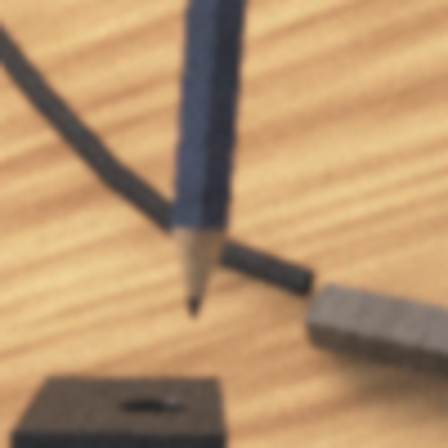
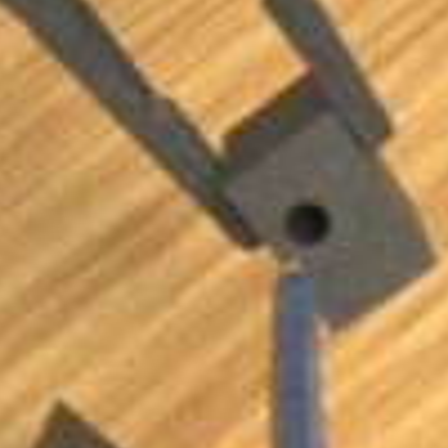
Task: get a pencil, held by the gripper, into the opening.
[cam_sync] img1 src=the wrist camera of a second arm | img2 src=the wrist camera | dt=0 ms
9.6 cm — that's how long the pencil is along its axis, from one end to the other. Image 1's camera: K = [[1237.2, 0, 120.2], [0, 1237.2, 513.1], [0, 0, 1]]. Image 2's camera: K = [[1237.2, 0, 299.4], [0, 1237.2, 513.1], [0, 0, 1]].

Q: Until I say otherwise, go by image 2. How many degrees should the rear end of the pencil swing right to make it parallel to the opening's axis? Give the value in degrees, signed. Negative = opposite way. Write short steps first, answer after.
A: Leading end at [292, 263]
50 mm back along its center line: [296, 398]
If it were straight, that would be at [309, 386]
The difference has a component of 14.7 px left
At about 6.61 px/mm, that's 14.7 / 6.61 = 2.2 mm
Its rear end leans asin(2.2 / 50) = 3° that way, so its leading end points right
=> 3
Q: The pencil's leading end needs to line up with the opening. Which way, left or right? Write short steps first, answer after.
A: Leading end at [292, 263], opening at [307, 225]
Gap along the axis ≈ 10.8 mm
Pushed straight in, it lands at [289, 242]
Its miss has a component of 20.2 px left
Scale that way ≈ 5.23 px/mm
Offset = 20.2 / 5.23 = 3.9 mm
=> right
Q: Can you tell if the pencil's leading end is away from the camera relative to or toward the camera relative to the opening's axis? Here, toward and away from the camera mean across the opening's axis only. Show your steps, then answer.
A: Image 2: leading end at [292, 263], opening at [307, 225]
Image 1: leading end at [193, 318], opening at [154, 405]
Let g be the gap along the axis, d the offset away from image 2's camera, and s the offset to the right in image 2
s ≈ -3.9 mm
In image 2 it looks 6.1 mm out along the axis: 0.34 g + 0.94 d + 0.02 s = 6.1
In image 1 it looks 10.7 mm out along the axis: 0.98 g + 0.17 d + 0.09 s = 10.7
Solving: g = 10.8 mm, d = 2.7 mm
=> away
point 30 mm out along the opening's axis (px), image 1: [156, 155]
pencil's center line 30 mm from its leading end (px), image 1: [212, 59]
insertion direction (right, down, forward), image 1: [0.00, 0.96, 0.28]
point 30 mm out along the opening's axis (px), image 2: [318, 286]
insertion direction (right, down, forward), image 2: [-0.06, -0.54, 0.84]
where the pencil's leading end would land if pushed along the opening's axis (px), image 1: [191, 405]
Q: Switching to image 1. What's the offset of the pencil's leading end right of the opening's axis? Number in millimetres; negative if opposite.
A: 4.7
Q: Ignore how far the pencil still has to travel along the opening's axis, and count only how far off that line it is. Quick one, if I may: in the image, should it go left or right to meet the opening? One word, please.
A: left
